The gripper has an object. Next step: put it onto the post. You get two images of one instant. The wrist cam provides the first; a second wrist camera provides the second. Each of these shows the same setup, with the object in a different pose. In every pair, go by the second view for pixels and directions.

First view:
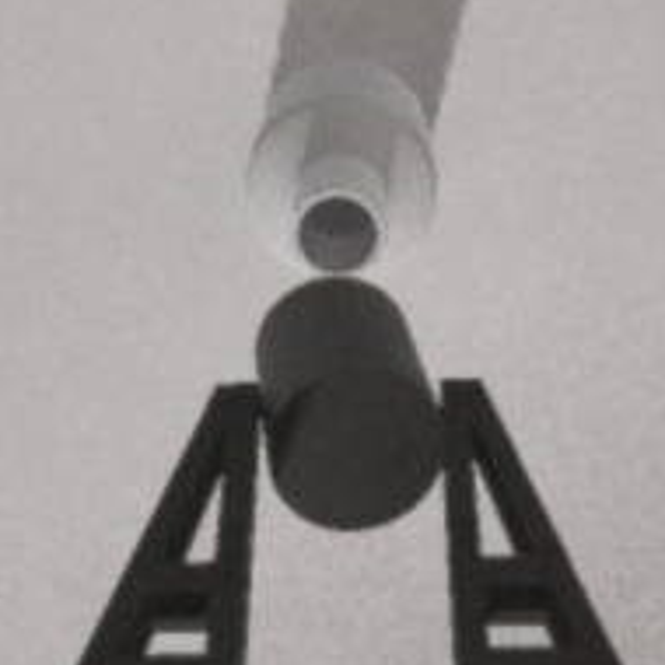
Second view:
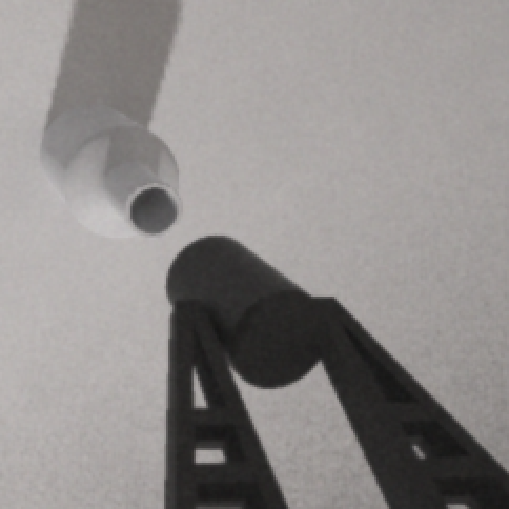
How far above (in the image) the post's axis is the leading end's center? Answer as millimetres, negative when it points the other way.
-3

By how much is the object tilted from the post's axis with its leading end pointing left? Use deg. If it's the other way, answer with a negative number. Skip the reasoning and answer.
8
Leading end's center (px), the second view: [209, 278]
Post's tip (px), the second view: [154, 210]

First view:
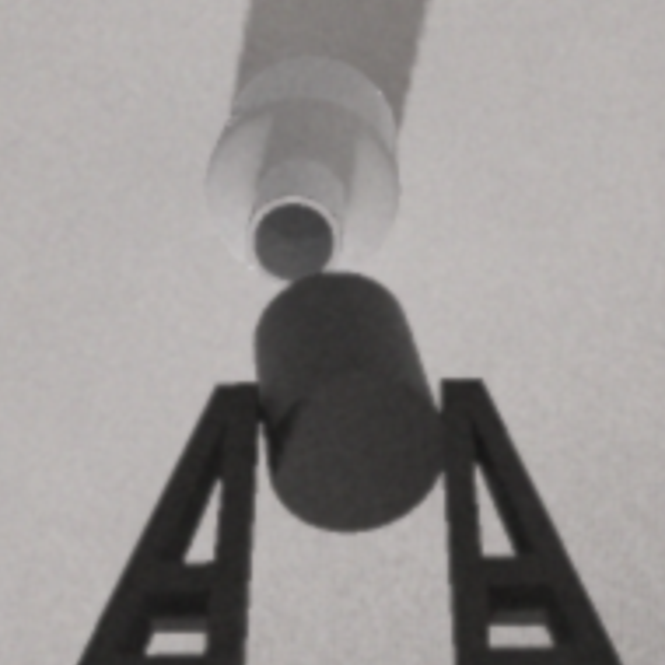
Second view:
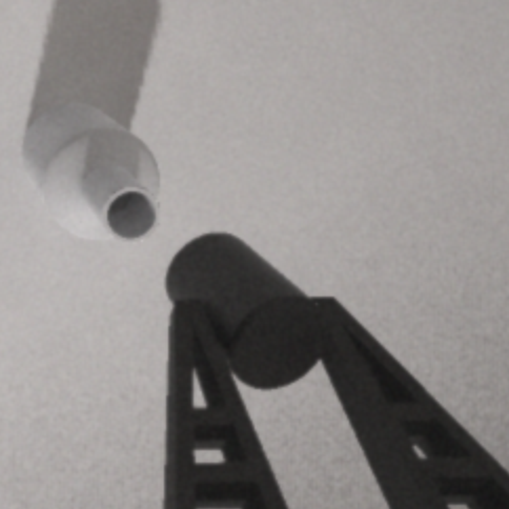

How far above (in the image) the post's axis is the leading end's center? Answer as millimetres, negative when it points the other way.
-2

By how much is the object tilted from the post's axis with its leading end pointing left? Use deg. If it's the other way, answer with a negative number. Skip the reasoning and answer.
8
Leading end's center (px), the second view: [208, 273]
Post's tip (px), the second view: [131, 215]

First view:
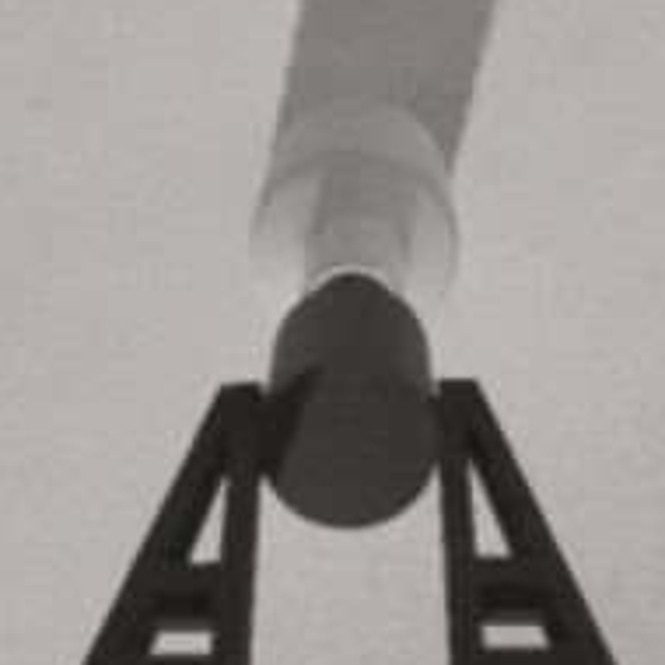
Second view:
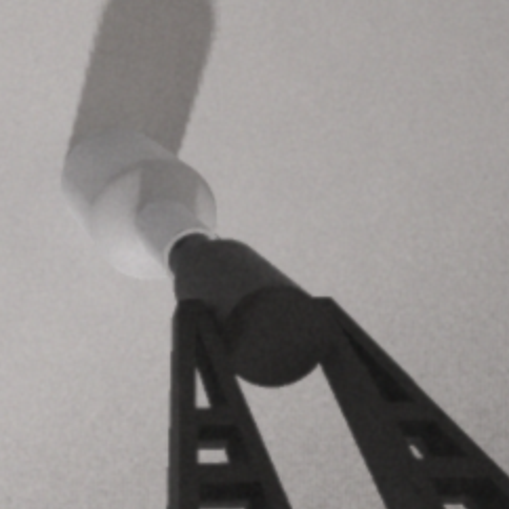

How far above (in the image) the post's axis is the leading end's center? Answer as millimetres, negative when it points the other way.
0

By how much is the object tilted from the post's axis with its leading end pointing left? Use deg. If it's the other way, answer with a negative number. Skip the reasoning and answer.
0
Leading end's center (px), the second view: [219, 282]
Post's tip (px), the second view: [194, 258]

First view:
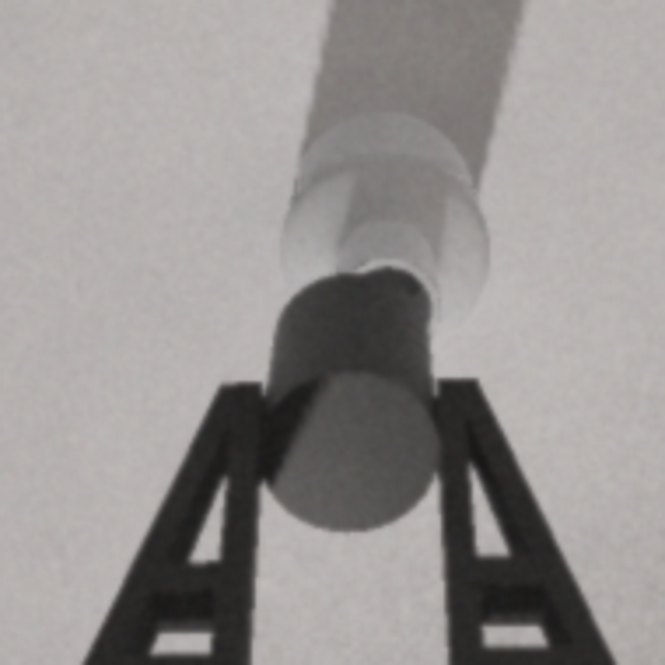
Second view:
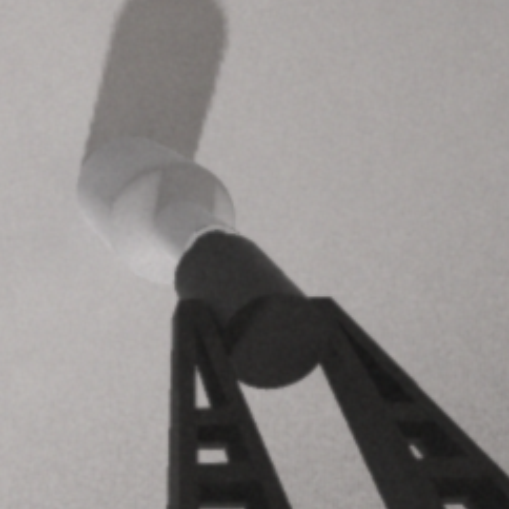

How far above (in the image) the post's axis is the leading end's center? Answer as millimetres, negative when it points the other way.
0

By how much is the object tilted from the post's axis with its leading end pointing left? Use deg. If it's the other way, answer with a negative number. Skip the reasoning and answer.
0
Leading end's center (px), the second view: [220, 275]
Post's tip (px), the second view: [215, 255]

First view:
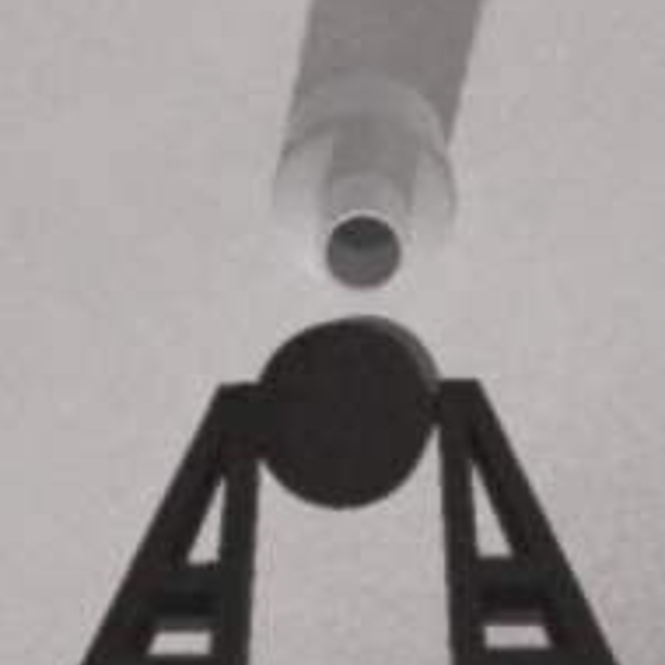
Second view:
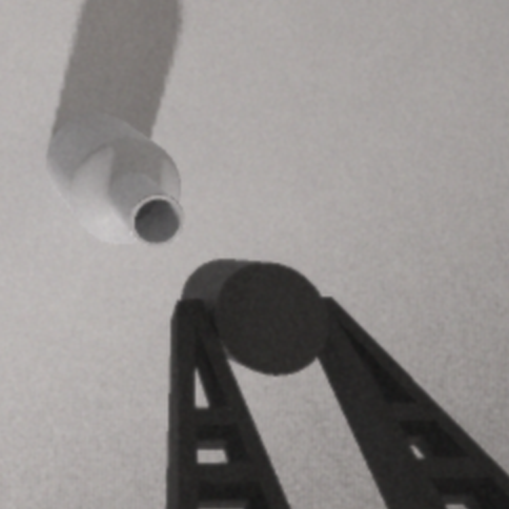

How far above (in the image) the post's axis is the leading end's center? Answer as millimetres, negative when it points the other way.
-3

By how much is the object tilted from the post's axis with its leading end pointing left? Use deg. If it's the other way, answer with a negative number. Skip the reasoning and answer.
-6
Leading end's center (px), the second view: [228, 306]
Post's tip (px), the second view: [157, 221]
